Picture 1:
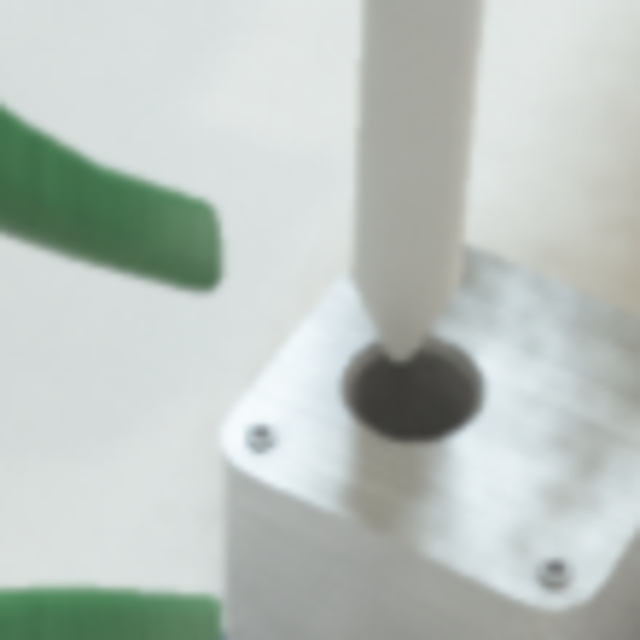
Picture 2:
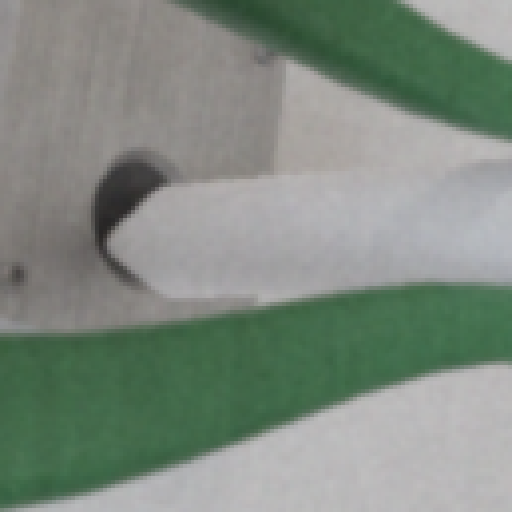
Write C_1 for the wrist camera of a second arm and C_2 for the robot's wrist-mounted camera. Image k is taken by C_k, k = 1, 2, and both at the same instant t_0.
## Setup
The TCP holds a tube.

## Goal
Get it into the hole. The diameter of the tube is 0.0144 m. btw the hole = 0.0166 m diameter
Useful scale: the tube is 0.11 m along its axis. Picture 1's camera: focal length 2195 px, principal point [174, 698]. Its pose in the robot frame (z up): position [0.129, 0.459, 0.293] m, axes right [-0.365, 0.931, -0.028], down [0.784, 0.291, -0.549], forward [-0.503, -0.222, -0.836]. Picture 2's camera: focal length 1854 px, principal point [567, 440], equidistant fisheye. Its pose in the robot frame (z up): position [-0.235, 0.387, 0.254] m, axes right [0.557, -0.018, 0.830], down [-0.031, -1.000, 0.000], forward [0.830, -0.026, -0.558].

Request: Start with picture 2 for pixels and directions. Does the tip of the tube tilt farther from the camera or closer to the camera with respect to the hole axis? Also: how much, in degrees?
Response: 7 deg farther
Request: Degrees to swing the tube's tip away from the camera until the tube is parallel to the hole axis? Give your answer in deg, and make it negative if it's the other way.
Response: -7
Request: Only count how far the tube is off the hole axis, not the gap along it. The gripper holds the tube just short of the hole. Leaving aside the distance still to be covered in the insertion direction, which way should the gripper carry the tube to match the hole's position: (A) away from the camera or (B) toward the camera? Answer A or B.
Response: A
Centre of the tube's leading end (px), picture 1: [400, 351]
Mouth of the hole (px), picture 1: [413, 388]
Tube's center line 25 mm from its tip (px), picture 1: [410, 200]
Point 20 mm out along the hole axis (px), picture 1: [423, 282]
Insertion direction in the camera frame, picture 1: [0.03, 0.55, 0.84]
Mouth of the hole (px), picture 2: [145, 220]
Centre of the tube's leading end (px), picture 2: [118, 244]
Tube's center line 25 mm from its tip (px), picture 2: [236, 237]
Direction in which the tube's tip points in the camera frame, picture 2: [-0.76, -0.05, 0.65]
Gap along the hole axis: 0.3 mm
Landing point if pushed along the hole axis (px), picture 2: [116, 244]
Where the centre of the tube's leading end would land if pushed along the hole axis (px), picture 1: [400, 353]
